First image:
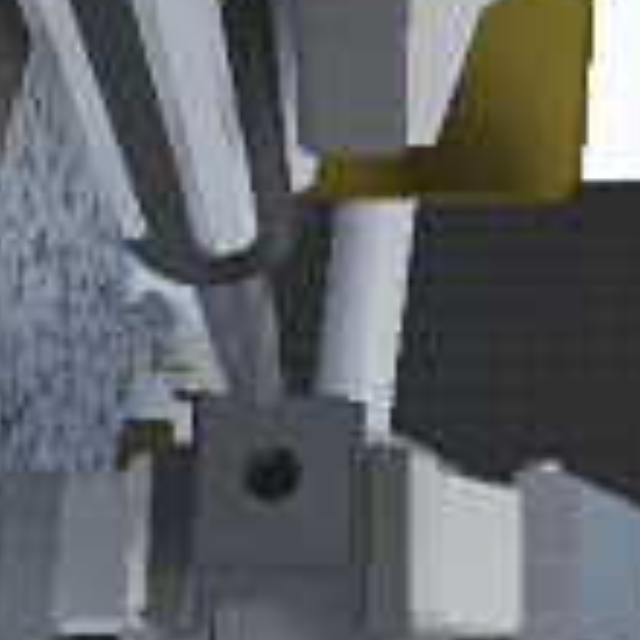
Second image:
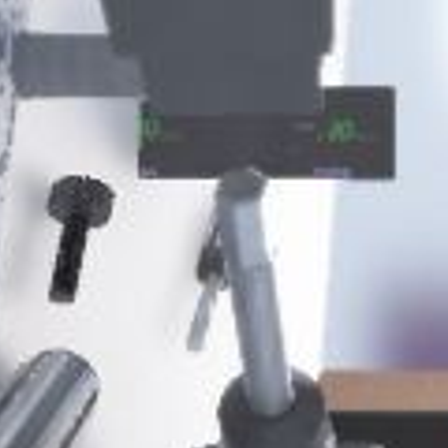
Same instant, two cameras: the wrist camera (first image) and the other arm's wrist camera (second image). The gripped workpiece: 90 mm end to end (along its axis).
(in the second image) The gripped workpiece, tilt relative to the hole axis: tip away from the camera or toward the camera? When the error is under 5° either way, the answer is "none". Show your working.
Tip at (241, 184)
30 mm back along its center line: (264, 356)
If it were straight, that would be at (266, 348)
The difference has a component of 7.1 px toward the camera
At about 7.12 px/mm, that's 7.1 / 7.12 = 1.0 mm
Its tail end leans asin(1.0 / 30) = 2° that way, so its tip points away from the camera
Answer: none

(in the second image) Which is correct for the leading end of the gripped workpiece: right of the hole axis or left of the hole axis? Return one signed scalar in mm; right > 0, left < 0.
-2.0

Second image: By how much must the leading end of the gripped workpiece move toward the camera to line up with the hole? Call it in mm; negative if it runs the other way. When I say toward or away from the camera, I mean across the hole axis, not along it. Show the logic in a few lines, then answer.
The second image: tip at (241, 184), hole at (244, 57)
The first image: tip at (254, 383), hole at (271, 471)
Let g be the gap along the axis, d the offset away from the second image's camera, and s the offset to the right in the second image
s ≈ -2.0 mm
In the second image it looks 12.6 mm out along the axis: 0.75 g - 0.66 d - 0.01 s = 12.6
In the first image it looks 8.4 mm out along the axis: 0.23 g - 0.87 d - 0.43 s = 8.4
Solving: g = 11.9 mm, d = -5.5 mm
Answer: -5.5

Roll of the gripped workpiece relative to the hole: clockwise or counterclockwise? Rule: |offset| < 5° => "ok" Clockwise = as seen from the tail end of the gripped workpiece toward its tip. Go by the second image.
counterclockwise
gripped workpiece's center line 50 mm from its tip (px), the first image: (197, 139)
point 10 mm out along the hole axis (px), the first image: (265, 447)
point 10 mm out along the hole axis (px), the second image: (254, 130)
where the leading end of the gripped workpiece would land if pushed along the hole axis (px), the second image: (228, 98)
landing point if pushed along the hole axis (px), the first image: (263, 416)
